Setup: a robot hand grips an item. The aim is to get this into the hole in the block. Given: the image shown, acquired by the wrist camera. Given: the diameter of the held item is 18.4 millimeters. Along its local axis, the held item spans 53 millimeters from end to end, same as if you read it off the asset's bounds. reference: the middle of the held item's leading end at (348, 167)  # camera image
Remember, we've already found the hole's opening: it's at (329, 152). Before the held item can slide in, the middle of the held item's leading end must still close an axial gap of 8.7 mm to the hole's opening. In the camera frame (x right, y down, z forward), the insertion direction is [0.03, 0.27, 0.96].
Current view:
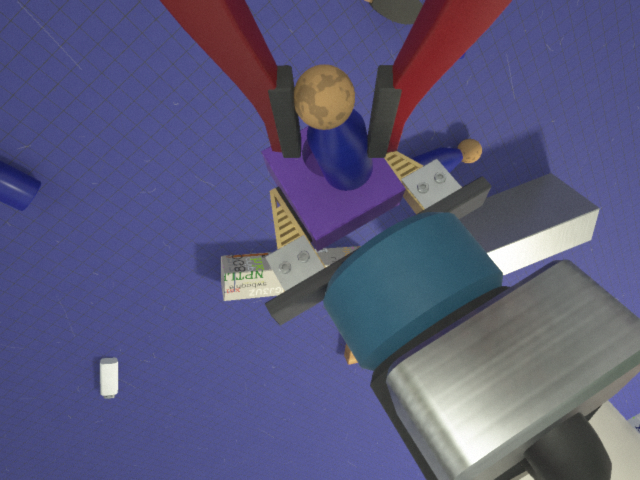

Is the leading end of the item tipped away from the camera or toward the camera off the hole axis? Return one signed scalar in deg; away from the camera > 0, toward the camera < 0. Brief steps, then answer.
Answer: Leading end at (348, 167)
50 mm back along its center line: (320, 87)
If it were straight, that would be at (354, 82)
The difference has a component of 3.4 px toward the camera
At about 3.39 px/mm, that's 3.4 / 3.39 = 1.0 mm
Its tail end leans asin(1.0 / 50) = 1° that way, so its leading end points away from the camera
So: 1
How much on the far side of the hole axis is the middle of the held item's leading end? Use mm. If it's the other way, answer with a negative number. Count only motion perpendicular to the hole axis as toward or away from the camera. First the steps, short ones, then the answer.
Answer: Leading end at (348, 167), hole at (329, 152)
Gap along the axis ≈ 8.7 mm
Pushed straight in, it lands at (347, 177)
Its miss has a component of 24.9 px toward the camera
Scale that way ≈ 2.35 px/mm
Offset = 24.9 / 2.35 = 10.6 mm
So: -10.6
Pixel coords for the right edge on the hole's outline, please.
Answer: (357, 152)
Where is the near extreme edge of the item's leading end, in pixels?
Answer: (347, 189)
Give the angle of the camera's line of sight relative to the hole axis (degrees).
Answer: 27 degrees
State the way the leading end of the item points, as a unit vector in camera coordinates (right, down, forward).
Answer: [0.20, 0.25, 0.95]
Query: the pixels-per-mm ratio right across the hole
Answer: 2.5
